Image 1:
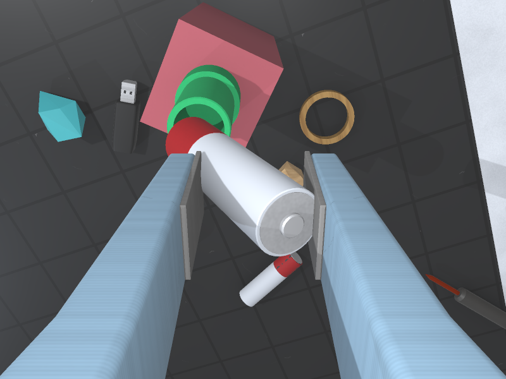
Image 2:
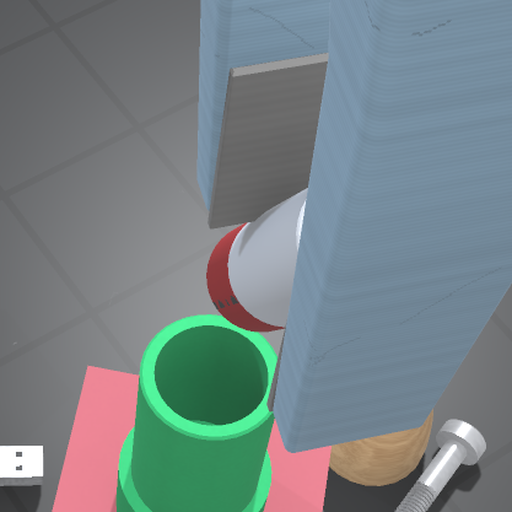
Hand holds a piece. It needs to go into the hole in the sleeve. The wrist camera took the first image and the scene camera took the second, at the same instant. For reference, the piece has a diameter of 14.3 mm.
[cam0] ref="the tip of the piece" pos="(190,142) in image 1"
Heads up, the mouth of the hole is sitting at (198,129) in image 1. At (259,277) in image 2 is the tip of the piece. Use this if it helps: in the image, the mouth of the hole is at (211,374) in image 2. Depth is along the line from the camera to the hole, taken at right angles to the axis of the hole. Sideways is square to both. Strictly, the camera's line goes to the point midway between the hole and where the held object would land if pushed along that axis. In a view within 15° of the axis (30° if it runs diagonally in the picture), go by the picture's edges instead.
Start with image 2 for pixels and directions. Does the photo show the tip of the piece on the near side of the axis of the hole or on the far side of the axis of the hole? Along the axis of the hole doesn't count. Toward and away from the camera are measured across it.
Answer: Far side

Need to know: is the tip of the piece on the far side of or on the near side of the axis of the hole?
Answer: Far side

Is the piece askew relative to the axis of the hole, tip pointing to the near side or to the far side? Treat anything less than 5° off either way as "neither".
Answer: Far side

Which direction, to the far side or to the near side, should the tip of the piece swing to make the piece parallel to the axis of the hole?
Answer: Near side
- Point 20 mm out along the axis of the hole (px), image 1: (191,150)
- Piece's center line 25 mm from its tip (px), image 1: (231,175)
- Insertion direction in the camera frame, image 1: [0.00, -0.42, 0.91]
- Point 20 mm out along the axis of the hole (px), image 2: (224,301)
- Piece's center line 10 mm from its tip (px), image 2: (277,271)
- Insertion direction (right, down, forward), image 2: [-0.04, 0.54, 0.84]
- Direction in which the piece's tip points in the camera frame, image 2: [-0.13, 0.08, 0.99]
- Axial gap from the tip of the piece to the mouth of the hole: 25.2 mm
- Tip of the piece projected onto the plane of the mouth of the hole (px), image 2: (240,372)
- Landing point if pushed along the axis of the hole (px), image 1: (199,116)
